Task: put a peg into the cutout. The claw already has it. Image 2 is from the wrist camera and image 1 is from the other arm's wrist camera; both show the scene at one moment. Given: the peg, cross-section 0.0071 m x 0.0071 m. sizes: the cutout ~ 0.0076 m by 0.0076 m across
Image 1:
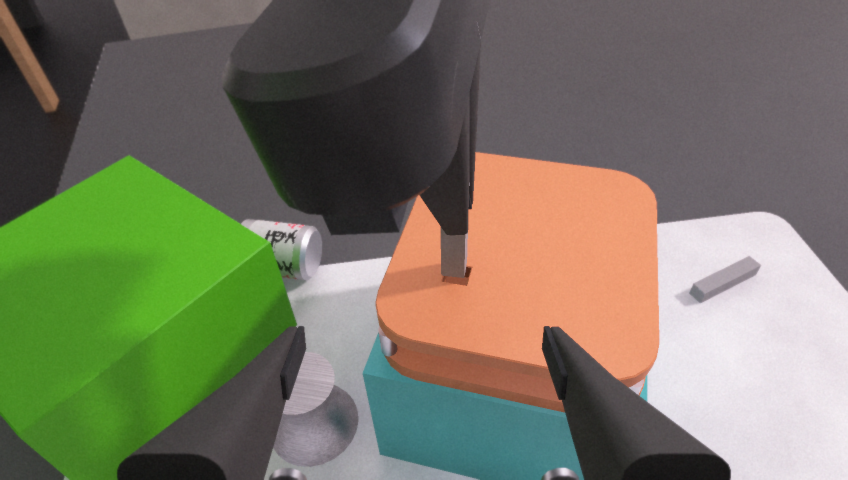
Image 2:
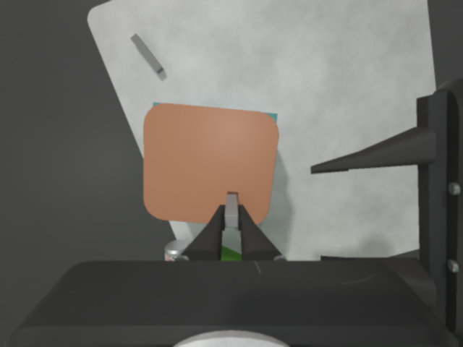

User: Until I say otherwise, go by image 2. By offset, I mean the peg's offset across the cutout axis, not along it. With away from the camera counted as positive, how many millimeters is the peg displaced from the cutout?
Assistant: 0.9 mm
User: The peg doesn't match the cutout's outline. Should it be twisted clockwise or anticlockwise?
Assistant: clockwise
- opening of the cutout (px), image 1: (456, 273)
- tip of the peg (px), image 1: (454, 269)
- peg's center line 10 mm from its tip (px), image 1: (454, 246)
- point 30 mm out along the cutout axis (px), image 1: (457, 201)
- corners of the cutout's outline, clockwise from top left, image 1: (447, 263), (471, 267), (466, 285), (442, 280)
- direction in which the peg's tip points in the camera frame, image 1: [0.03, 0.70, 0.71]
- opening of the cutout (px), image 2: (232, 197)
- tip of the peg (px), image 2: (231, 199)
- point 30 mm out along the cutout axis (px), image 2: (232, 214)
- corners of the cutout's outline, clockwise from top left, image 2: (227, 191), (238, 192), (237, 202), (226, 201)
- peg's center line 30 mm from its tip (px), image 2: (231, 216)
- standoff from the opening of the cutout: 1.4 mm
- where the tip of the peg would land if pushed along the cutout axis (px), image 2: (231, 198)
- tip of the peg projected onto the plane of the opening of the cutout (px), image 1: (454, 272)
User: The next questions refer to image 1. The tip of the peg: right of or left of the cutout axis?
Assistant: left
